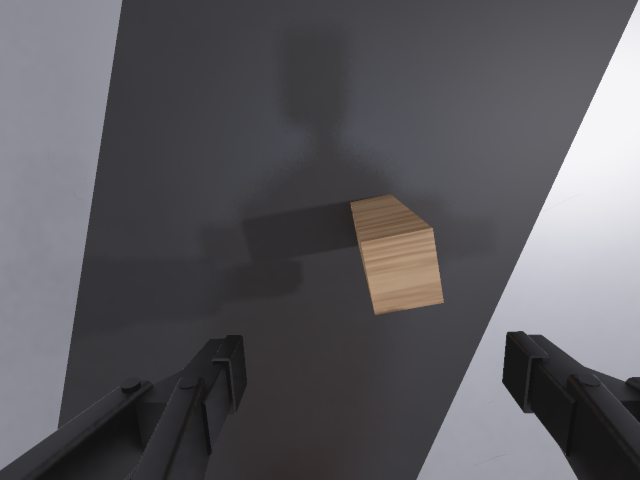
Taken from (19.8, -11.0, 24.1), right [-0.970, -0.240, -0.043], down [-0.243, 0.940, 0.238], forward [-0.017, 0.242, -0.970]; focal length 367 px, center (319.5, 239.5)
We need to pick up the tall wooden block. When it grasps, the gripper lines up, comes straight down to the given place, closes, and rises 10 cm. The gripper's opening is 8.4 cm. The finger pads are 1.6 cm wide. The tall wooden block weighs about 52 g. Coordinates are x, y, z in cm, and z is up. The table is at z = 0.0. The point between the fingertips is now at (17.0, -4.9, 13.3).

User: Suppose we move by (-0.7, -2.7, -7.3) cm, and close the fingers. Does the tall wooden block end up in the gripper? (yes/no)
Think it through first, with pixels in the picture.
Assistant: Open fingertips: (302, 237) and (471, 232)
Their height above the table: 6.0 cm
Way in: clear.
The fingers overlap it by 4.7 cm from their tips.
Width at the pads: 2.9 cm
Once gripped, the pads press on it head-on.
Weight: about 52 g
Center of mass: (384, 239), 0.4 cm horizontally from the middle of where it's gripped
The pads can hold that.
Answer: yes
